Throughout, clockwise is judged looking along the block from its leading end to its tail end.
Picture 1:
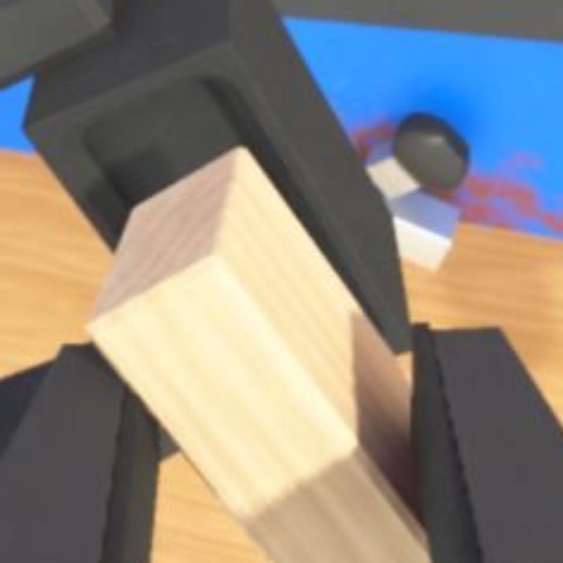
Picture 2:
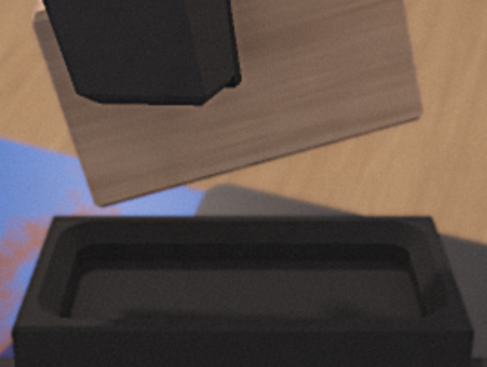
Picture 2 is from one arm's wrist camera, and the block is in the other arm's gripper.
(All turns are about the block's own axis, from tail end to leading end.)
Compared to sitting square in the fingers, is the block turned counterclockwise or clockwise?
clockwise
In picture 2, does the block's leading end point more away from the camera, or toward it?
away
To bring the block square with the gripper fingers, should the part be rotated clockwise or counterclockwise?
counterclockwise
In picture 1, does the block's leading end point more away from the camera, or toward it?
away
